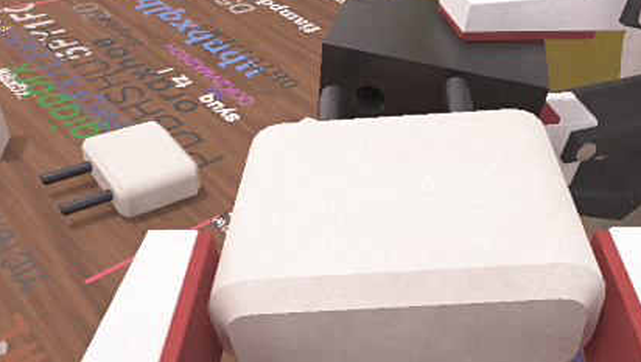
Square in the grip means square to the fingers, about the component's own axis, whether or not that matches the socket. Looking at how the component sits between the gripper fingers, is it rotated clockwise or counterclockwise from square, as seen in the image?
Counterclockwise
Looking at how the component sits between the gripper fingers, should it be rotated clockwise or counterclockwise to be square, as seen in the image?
Clockwise
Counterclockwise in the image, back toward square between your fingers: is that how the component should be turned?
No
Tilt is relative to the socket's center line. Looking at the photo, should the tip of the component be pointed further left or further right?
It should be pointed further right.
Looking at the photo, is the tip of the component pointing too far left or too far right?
It's pointing too far left.
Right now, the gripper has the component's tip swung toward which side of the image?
Left
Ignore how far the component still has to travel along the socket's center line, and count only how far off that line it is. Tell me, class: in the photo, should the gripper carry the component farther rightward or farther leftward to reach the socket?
It should carry it farther rightward.
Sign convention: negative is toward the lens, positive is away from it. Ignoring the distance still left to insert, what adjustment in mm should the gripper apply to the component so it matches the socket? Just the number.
3.9
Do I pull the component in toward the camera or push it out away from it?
Push it out away from the camera, 3.9 mm.
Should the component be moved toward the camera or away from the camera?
away from the camera
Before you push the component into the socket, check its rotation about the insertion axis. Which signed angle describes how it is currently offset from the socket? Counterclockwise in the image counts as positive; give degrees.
+11.6°
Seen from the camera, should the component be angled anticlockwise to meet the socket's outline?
No
